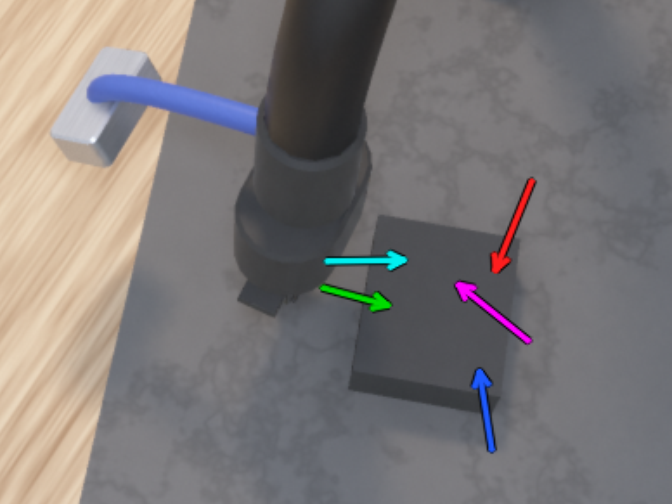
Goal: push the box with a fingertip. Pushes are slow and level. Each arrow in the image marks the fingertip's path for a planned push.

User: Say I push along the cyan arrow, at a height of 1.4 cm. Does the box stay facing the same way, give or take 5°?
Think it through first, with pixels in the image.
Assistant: The push goes from (326, 261) to (403, 260).
In the image, it goes mostly right.
The center of mass is at (434, 314).
The push's line passes above the center of mass.
Pushing right, above the center of mass, turns it clockwise.
Answer: No
